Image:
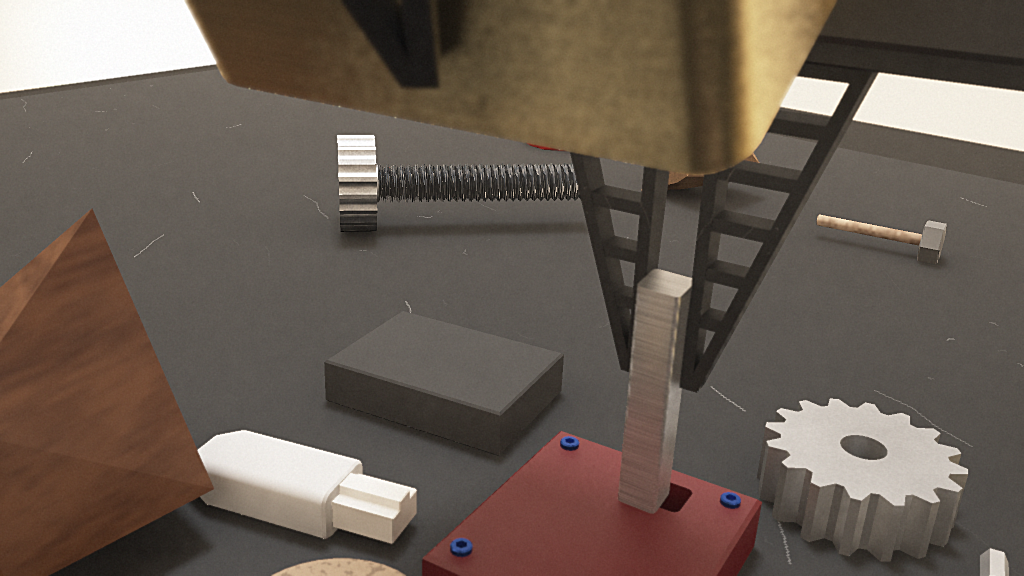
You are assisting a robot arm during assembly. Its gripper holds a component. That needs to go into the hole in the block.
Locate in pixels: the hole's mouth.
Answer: (664, 494)
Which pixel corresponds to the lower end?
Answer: (643, 495)
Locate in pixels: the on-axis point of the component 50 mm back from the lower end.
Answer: (665, 292)
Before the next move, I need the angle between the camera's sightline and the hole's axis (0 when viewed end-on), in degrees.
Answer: 55.4°
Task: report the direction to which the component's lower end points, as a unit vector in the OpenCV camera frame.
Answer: [-0.02, 0.88, 0.47]
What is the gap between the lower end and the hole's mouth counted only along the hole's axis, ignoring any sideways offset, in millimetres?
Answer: 0.6 mm
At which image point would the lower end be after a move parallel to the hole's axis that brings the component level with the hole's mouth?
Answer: (643, 497)
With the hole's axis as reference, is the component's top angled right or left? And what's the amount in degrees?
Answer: Left, 0.3°
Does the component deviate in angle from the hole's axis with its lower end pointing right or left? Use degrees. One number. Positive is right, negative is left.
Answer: 0.3
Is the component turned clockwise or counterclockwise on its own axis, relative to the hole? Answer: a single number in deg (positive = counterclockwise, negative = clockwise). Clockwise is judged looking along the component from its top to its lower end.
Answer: 0.0
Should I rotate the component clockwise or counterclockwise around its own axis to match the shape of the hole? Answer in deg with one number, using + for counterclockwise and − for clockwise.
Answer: 0.0
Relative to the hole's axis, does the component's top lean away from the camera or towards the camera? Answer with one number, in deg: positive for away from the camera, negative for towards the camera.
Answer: -4.9
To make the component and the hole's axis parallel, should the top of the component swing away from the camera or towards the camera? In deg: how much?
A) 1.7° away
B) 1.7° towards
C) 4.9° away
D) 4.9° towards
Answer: C
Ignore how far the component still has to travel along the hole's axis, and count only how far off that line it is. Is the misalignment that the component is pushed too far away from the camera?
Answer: No
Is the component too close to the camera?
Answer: Yes.
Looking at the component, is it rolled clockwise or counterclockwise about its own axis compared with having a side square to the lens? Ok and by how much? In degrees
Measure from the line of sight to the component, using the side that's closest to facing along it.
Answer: Clockwise, 20.3°
